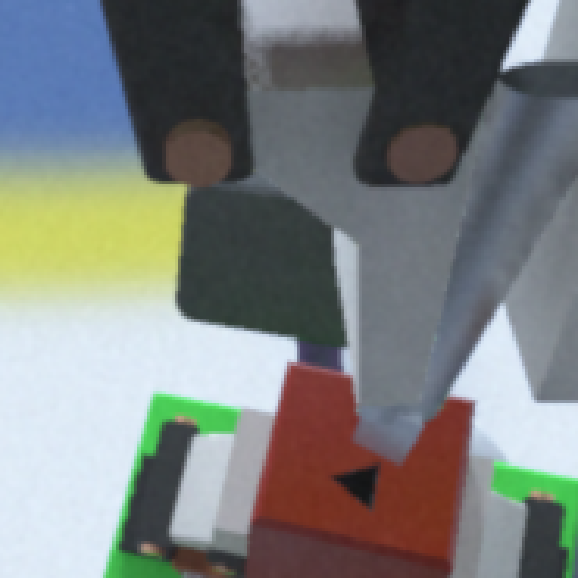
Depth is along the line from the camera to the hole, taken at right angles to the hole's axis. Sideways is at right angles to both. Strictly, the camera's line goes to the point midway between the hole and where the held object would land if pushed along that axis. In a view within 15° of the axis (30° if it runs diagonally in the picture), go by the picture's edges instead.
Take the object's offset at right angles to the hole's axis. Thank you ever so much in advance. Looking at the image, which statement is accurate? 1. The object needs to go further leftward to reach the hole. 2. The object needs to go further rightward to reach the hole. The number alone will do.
1
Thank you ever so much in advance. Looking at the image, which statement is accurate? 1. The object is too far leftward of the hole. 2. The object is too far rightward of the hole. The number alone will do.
2
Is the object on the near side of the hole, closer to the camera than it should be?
Yes
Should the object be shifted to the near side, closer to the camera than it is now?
No
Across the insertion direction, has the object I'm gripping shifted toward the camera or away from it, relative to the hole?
It has shifted toward the camera.
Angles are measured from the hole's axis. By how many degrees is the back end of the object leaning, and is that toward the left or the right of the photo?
3°, toward the right.
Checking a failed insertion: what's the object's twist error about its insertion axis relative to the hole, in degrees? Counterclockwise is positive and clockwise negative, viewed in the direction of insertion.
15°
